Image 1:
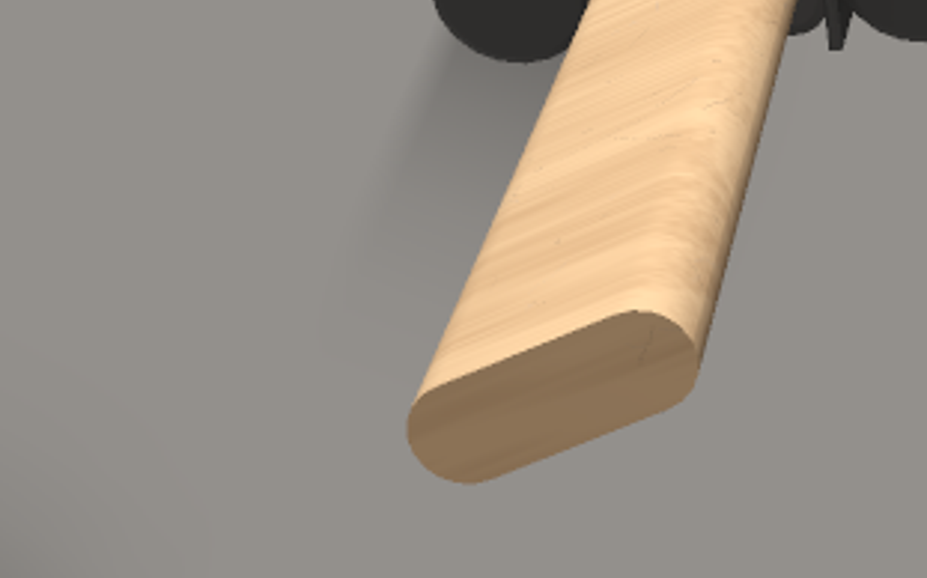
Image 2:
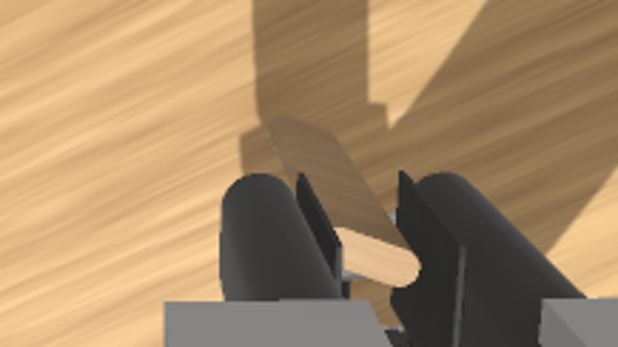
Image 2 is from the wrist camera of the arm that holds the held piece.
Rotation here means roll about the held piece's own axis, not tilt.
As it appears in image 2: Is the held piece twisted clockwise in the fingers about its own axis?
Yes
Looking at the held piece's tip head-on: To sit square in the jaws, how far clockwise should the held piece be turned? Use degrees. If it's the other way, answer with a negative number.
+19.7
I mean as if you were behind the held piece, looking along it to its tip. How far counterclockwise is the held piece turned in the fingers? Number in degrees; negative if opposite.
-19.7
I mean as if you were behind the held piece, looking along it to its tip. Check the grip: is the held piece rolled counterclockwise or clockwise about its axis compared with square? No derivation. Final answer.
Clockwise
